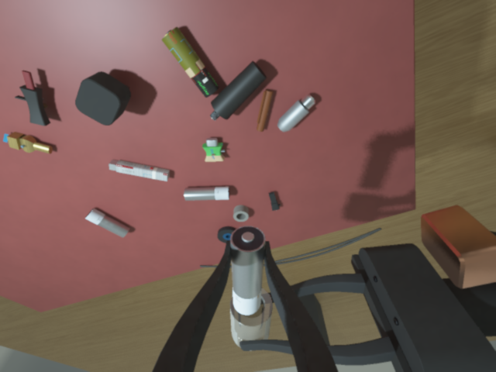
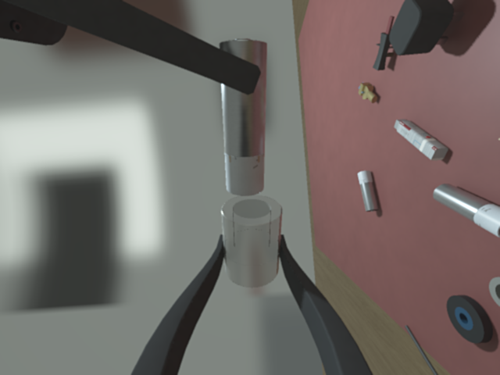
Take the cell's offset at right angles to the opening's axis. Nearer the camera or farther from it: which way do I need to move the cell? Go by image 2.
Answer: Nearer the camera.

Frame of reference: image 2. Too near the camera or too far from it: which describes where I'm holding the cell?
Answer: Too far from it.

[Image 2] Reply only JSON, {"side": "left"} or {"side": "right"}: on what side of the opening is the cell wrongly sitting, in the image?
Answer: {"side": "left"}
